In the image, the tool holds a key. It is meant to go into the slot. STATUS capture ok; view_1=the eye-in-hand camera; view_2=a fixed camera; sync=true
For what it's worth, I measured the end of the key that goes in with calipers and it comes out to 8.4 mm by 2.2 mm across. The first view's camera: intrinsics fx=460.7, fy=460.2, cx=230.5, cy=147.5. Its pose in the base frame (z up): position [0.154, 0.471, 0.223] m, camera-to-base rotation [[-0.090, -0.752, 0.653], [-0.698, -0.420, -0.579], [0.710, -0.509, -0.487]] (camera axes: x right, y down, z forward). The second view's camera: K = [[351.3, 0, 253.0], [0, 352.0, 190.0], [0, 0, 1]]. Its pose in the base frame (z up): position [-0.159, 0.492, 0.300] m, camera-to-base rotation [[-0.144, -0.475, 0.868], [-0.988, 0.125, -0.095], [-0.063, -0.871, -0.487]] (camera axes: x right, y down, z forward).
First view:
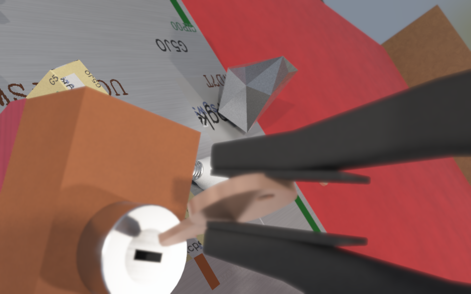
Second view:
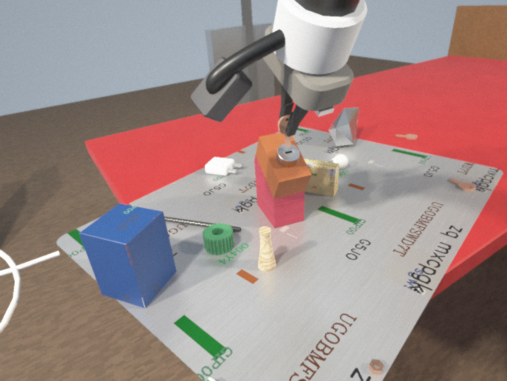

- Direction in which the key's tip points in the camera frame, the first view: [-0.65, 0.43, 0.62]

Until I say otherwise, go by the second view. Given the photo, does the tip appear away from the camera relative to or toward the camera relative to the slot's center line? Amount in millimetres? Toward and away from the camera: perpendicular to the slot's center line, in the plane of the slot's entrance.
Away, 3.6 mm

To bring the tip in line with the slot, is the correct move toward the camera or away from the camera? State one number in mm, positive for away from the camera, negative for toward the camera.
-3.6
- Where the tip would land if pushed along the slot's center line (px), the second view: [287, 149]
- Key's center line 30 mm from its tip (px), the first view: [246, 199]
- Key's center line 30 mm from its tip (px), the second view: [286, 123]
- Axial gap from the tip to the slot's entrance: 5.1 mm
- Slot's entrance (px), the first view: [148, 256]
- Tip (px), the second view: [288, 146]

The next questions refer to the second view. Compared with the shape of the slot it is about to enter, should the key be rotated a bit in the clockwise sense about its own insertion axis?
Yes

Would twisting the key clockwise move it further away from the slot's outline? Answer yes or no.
No
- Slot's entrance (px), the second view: [288, 152]
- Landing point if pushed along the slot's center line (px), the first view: [153, 240]
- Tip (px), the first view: [165, 242]
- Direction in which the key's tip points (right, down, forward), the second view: [0.13, 0.78, 0.61]
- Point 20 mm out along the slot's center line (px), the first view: [202, 269]

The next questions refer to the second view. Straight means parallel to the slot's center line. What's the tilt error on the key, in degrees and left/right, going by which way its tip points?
19° right

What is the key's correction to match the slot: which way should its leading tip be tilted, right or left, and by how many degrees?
Left, 19 degrees

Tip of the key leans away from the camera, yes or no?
No

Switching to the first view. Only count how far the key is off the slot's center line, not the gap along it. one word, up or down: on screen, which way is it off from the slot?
up

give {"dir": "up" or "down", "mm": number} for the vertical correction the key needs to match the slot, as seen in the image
{"dir": "down", "mm": 4.2}

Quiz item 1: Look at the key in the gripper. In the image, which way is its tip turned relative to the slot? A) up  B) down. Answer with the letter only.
B

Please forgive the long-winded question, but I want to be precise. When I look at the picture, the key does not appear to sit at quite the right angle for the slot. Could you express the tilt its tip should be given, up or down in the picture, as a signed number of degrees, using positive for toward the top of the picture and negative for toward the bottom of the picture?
+23°
